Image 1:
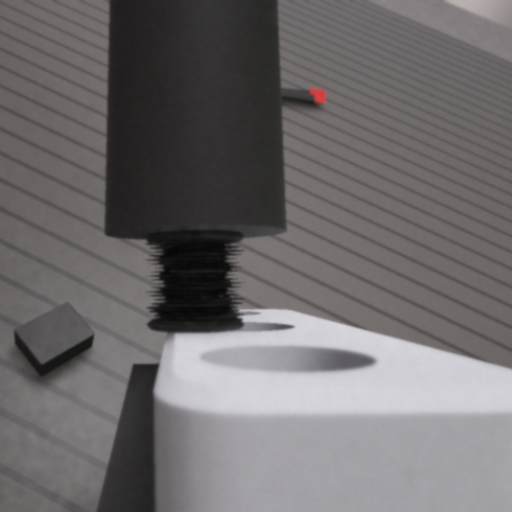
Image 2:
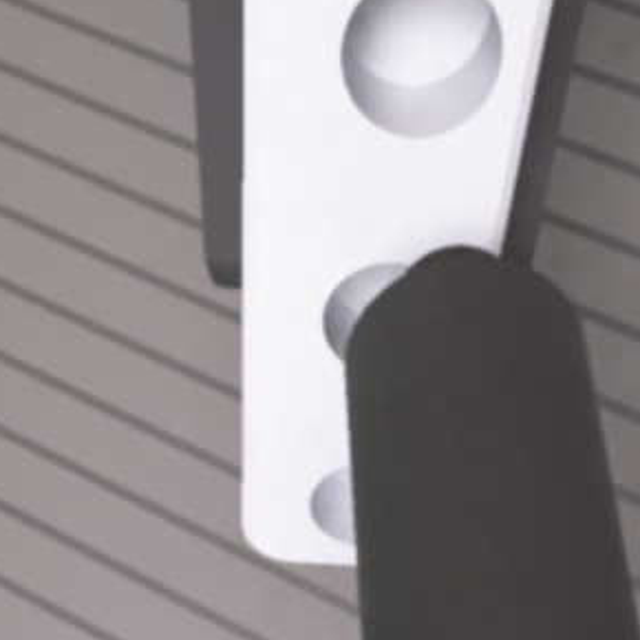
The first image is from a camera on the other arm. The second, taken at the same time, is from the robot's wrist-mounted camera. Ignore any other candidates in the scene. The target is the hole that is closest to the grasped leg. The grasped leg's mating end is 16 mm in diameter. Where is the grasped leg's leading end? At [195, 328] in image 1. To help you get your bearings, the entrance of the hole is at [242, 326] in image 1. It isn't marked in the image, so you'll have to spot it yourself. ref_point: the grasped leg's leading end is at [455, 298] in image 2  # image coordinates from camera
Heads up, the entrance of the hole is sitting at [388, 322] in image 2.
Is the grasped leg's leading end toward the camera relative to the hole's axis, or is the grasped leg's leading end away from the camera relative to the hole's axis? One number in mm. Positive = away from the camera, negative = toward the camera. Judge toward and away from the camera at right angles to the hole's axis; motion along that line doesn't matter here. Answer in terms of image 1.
-5
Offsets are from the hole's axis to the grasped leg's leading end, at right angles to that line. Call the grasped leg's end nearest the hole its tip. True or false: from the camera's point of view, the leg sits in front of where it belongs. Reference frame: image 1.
True
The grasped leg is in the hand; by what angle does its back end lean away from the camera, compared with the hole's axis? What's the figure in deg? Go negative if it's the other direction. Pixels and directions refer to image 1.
-0.6
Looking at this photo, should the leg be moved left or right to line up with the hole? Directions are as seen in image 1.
It should be moved right.
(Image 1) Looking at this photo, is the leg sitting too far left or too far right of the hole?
It's sitting too far left.
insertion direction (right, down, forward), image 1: [0.01, 1.00, 0.07]
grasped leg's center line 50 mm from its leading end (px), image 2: [491, 586]
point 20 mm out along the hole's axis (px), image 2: [392, 419]
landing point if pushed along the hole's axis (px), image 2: [454, 297]
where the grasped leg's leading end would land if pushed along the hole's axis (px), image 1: [195, 329]
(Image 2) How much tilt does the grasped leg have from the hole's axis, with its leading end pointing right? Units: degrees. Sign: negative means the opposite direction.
-0.1
